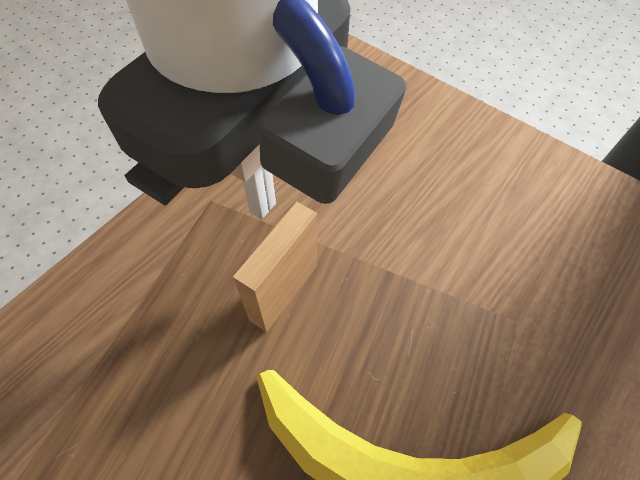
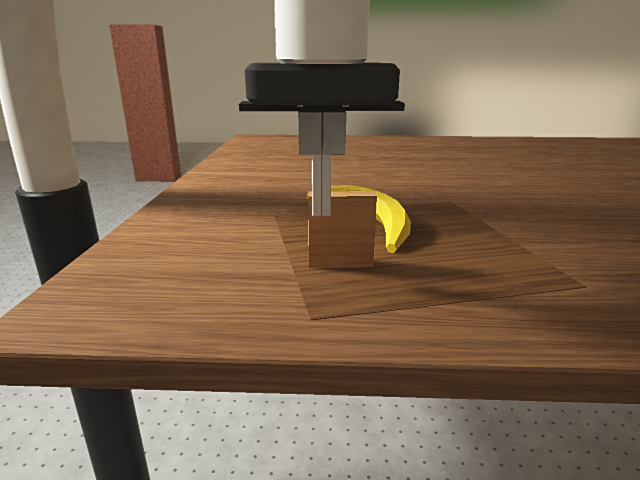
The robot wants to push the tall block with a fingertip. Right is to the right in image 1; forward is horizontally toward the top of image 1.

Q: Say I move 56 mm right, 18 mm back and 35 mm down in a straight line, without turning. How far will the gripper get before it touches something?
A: About 18 mm
